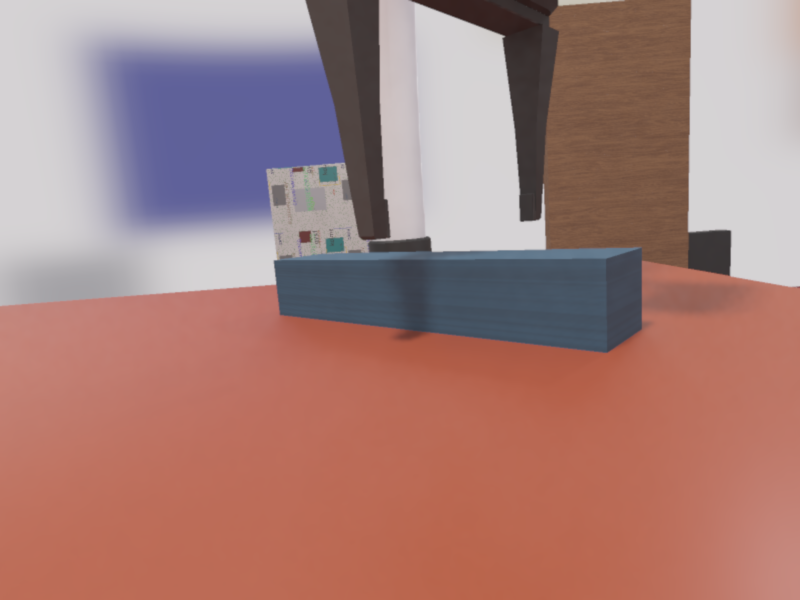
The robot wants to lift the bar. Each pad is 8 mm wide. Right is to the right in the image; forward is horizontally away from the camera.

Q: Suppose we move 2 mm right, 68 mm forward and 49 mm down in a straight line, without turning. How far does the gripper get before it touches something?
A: About 39 mm
